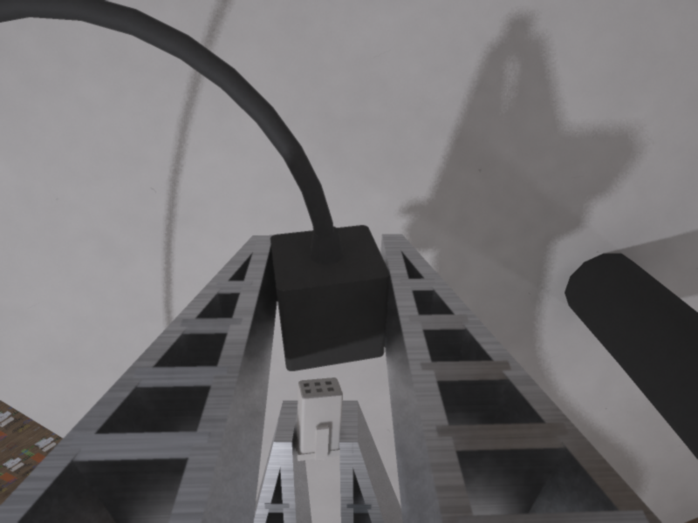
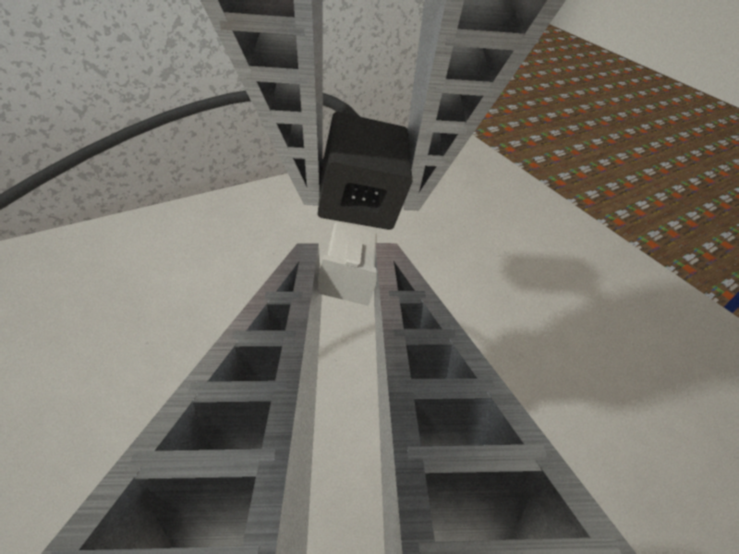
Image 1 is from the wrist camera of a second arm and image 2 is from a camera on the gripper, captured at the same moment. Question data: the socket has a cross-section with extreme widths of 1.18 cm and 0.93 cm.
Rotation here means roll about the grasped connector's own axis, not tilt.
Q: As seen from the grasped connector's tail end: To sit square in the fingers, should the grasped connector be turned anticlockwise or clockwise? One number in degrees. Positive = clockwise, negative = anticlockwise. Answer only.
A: -15
